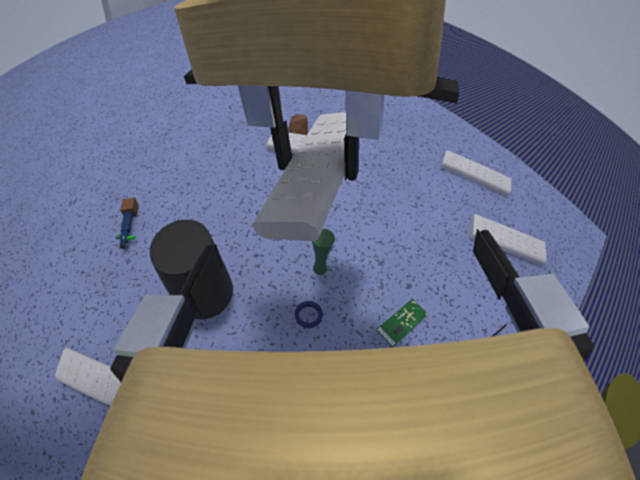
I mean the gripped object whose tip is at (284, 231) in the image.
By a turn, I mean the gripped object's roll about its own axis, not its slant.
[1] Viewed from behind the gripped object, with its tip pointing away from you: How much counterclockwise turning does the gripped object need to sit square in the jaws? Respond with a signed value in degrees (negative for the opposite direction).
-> 13.5
